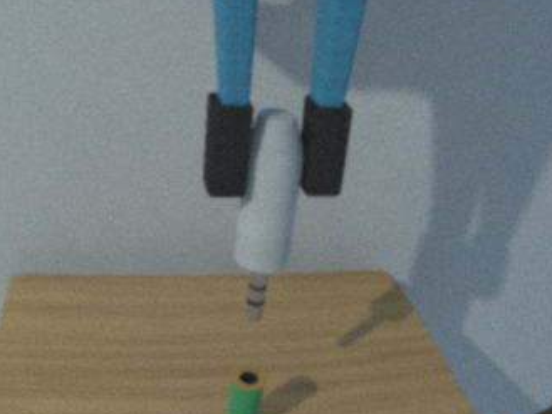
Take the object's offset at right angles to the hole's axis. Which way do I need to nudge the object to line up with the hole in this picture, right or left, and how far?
Right, 1.0 mm

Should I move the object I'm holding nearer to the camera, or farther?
I should move it nearer.

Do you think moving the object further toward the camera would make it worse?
No

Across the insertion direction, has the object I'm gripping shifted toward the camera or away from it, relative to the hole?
It has shifted away from the camera.
